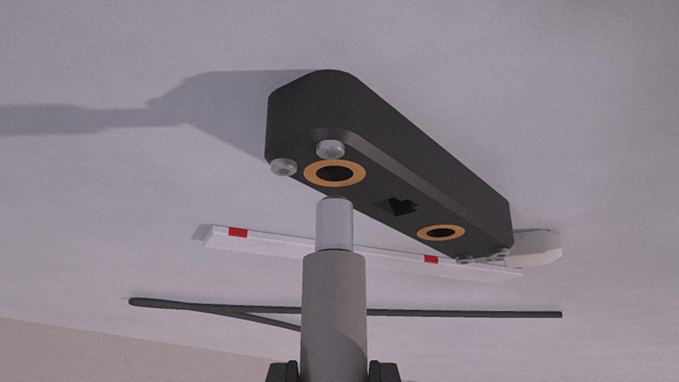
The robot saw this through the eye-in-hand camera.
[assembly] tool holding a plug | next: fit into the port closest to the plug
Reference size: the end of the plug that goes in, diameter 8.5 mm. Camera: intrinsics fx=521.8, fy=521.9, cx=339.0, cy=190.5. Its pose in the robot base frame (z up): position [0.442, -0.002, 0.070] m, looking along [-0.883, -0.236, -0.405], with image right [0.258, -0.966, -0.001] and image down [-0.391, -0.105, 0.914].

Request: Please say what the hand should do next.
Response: It's lined up and straight, so guide it straight in.
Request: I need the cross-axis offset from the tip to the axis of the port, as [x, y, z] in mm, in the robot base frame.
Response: [0.0, 0.0, 0.0]
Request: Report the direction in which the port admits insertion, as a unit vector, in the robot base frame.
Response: [0.00, 0.00, -1.00]
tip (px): [334, 200]
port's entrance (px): [334, 173]
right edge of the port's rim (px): [353, 173]
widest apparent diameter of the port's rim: 38 px
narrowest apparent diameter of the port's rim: 16 px
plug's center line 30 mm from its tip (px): [333, 335]
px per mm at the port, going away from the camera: 1.9
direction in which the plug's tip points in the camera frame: [0.00, -0.91, 0.41]
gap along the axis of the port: 6.8 mm
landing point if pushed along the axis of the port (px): [334, 173]
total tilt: 0 degrees
